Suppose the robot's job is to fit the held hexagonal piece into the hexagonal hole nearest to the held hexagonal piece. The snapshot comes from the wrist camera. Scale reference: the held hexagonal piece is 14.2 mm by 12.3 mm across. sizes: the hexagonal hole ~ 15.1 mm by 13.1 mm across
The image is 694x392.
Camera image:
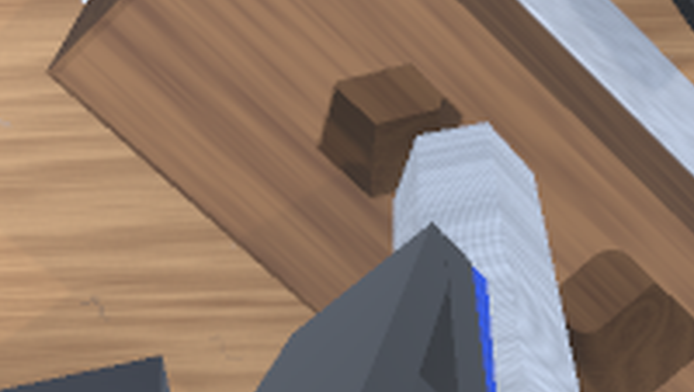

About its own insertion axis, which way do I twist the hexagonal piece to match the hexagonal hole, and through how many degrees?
Counterclockwise, through 3 degrees.
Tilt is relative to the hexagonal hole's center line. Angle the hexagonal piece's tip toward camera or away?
toward
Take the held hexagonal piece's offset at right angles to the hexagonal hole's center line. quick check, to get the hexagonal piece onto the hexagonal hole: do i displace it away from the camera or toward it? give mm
toward the camera, 4.2 mm
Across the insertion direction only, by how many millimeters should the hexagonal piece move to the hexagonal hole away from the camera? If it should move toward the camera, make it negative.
-4.2 mm
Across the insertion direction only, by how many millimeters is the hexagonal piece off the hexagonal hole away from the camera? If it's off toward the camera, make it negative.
+4.2 mm
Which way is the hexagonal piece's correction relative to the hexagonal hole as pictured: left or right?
Left
